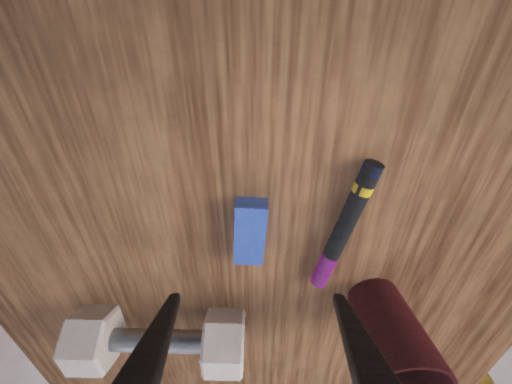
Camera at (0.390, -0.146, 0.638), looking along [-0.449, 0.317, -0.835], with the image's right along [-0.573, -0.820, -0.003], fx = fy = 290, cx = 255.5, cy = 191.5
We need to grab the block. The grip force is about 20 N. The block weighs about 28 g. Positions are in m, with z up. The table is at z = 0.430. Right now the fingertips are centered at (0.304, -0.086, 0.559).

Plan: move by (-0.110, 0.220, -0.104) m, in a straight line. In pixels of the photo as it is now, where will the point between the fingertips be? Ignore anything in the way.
(153, 339)

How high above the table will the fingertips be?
0.025 m

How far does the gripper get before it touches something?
About 0.240 m
